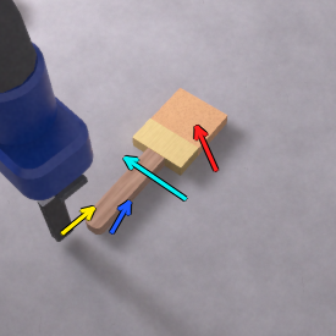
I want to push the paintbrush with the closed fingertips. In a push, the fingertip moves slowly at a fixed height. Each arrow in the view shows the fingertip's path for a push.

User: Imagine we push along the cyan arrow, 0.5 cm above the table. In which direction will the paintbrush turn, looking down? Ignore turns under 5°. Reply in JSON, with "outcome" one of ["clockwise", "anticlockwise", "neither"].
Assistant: {"outcome": "clockwise"}
